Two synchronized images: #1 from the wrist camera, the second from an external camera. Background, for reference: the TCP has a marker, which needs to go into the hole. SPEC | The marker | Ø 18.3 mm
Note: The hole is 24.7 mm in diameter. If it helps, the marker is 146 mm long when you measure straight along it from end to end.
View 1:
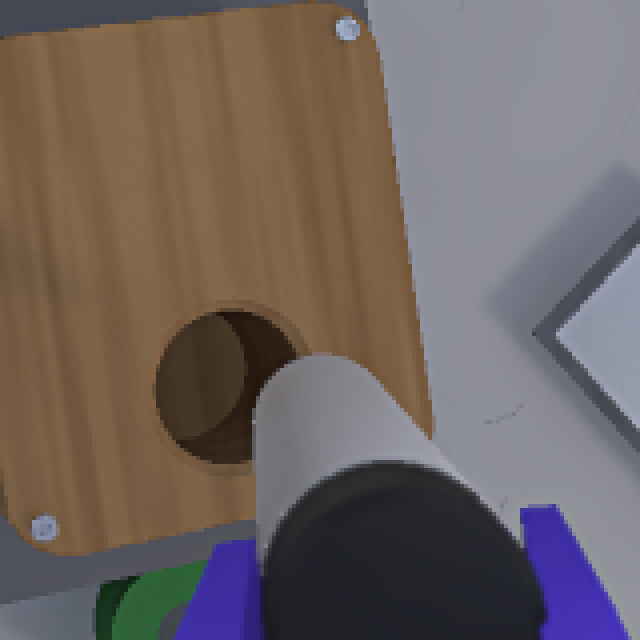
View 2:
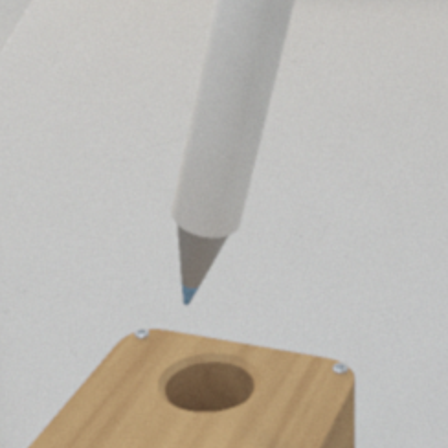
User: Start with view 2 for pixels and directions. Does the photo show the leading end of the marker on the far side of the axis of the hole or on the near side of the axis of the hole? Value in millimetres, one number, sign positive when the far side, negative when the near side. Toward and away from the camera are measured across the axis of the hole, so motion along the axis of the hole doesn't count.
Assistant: 4
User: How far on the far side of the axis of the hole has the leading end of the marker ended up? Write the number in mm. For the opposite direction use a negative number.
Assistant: 4
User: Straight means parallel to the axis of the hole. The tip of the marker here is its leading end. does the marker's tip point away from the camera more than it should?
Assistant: yes
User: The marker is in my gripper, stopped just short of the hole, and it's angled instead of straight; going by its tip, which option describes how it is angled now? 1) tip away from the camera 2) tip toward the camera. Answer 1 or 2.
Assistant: 1
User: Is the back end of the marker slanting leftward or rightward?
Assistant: It slants rightward.
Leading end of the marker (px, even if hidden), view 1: [313, 402]
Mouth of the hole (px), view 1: [232, 387]
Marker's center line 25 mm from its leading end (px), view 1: [321, 420]
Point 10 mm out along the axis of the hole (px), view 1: [249, 393]
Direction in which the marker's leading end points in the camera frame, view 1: [-0.06, 0.05, 1.00]
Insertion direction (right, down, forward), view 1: [-0.32, 0.05, 0.95]
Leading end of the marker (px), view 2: [186, 303]
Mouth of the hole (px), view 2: [209, 381]
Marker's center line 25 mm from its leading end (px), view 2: [203, 228]
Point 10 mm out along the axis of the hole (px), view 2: [207, 350]
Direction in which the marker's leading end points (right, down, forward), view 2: [-0.23, 0.84, 0.50]
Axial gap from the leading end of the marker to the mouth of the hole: 23 mm
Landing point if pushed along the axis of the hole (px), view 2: [190, 375]
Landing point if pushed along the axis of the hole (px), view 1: [270, 389]
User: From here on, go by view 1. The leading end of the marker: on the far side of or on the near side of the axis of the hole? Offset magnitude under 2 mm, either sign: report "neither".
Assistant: Far side
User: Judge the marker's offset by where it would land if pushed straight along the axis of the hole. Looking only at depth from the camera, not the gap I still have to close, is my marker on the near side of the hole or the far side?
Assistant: It's on the far side.
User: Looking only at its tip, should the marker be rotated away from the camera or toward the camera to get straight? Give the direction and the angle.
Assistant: Toward the camera, 14°
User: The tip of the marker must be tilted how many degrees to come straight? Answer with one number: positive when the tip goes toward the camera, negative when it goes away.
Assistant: +14°
